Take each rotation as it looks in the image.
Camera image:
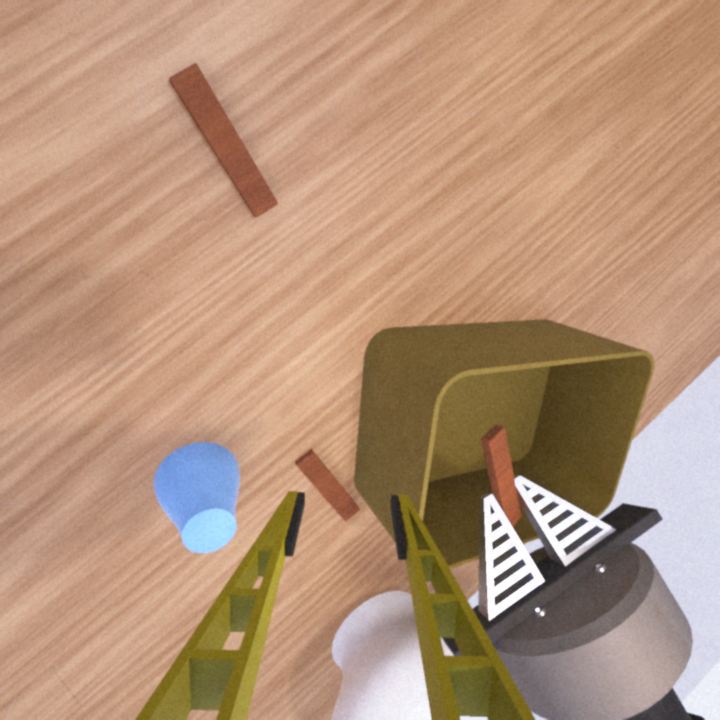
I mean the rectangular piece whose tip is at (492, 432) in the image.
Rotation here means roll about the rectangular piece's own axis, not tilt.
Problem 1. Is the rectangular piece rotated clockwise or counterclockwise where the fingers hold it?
Counterclockwise
